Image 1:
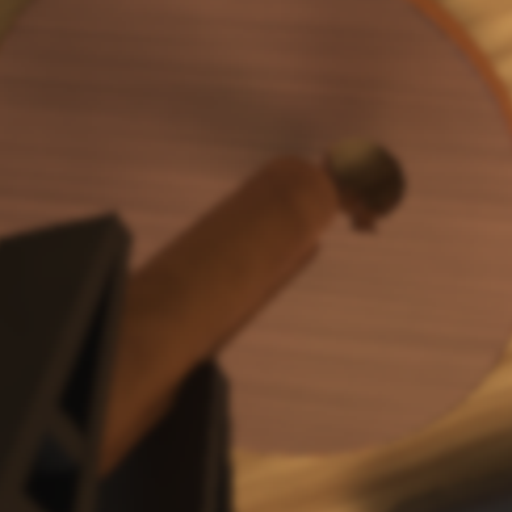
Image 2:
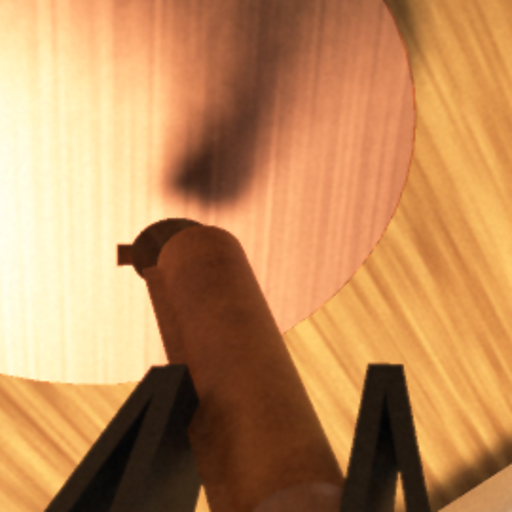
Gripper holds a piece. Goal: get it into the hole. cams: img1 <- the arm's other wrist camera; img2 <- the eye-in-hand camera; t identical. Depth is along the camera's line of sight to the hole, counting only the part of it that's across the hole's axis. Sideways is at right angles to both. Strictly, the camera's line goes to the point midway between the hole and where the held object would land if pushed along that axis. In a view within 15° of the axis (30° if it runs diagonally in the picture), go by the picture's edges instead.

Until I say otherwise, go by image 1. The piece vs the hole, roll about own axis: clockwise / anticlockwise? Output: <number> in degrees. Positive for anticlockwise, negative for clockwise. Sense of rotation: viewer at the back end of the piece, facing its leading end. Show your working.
Across its leading end, its midline runs from [286, 152] to [310, 237]
Matched to the hole, that would run from [296, 152] to [300, 237]
So it's rolled about 15° anticlockwise
So: +15
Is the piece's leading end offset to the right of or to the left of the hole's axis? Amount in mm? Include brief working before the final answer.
Leading end at [298, 195], hole at [362, 180]
Gap along the axis ≈ 8.9 mm
Pushed straight in, it lands at [322, 161]
Its miss has a component of 43.3 px to the left
Scale that way ≈ 8.63 px/mm
Offset = 43.3 / 8.63 = 5.0 mm
So: 5.0 mm left
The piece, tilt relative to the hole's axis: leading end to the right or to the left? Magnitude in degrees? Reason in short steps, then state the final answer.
Leading end at [298, 195]
30 mm back along its center line: [157, 322]
If it were straight, that would be at [195, 340]
The difference has a component of 42.3 px to the left
At about 11.13 px/mm, that's 42.3 / 11.13 = 3.8 mm
Its back end leans asin(3.8 / 30) = 7° that way, so its leading end points to the right
So: 7 deg right
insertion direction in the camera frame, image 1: [0.21, -0.43, 0.88]
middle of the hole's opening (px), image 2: [175, 253]
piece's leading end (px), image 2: [201, 261]
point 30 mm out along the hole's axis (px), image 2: [204, 408]
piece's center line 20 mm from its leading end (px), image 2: [232, 345]
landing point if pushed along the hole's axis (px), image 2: [192, 221]
